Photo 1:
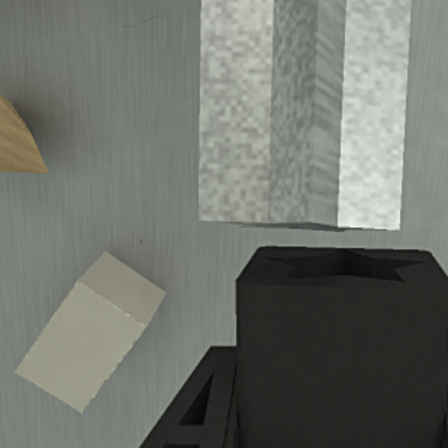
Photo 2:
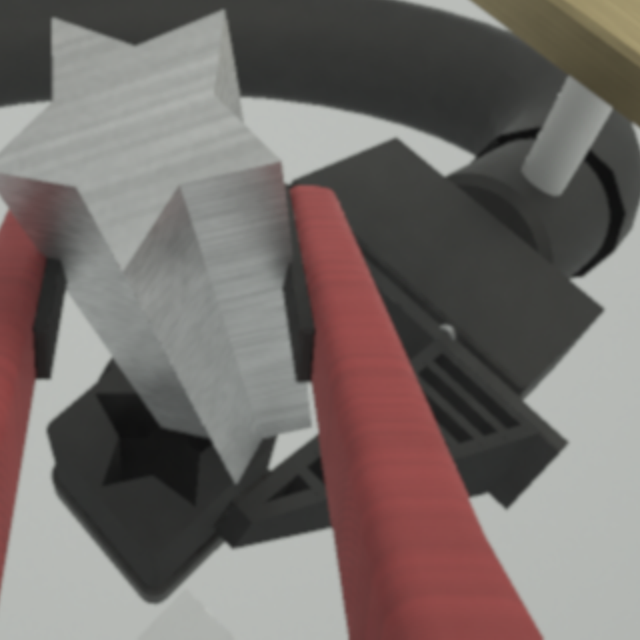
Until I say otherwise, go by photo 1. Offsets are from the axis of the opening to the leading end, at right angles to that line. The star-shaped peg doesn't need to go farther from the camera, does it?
Yes, it does.
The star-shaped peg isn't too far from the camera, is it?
No, it isn't.
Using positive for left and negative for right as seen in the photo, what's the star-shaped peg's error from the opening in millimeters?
+7.2 mm
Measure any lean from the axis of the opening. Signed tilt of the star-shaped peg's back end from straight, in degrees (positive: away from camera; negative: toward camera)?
+10.5°
